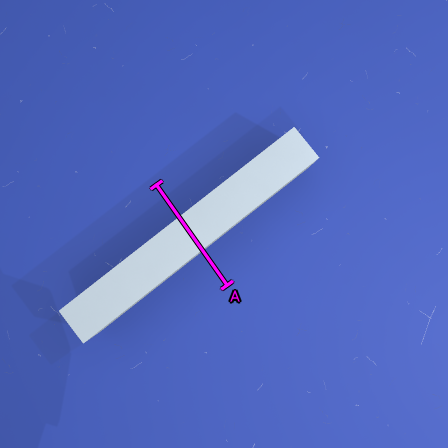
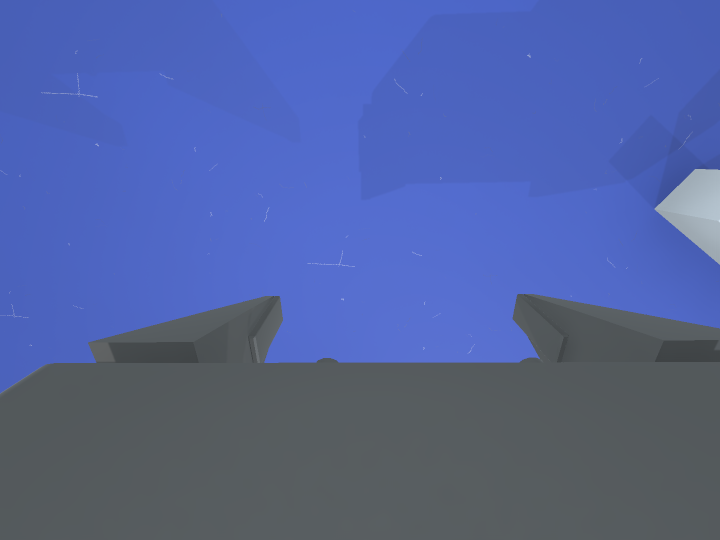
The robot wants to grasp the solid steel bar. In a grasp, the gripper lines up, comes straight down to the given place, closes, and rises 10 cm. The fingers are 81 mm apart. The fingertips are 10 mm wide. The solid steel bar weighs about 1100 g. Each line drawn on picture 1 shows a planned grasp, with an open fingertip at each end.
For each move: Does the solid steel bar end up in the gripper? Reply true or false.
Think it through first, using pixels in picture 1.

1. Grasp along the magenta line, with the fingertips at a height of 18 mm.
Open fingertips: (156, 184) and (227, 285)
Way in: clear.
The fingers overlap it by 14 mm from their tips.
Width at the pads: 25 mm
Once gripped, the pads press on it head-on.
Weight: about 1100 g
Center of mass: (192, 234), 1 mm horizontally from the middle of where it's gripped
The pads can hold that.
Answer: true
